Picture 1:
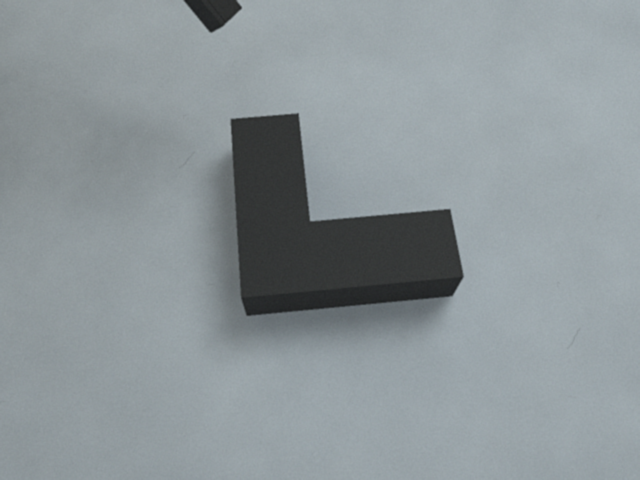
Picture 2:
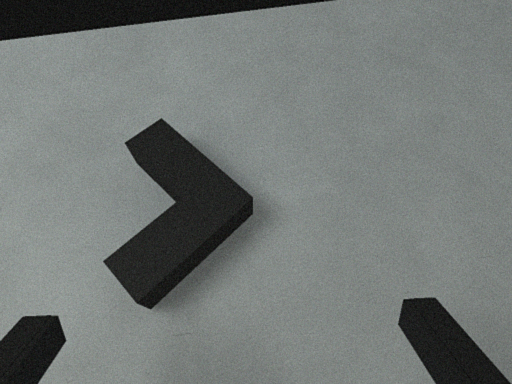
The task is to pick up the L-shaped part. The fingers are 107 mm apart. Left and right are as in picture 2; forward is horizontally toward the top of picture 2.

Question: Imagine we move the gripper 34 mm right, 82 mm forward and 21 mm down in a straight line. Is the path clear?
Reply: Yes
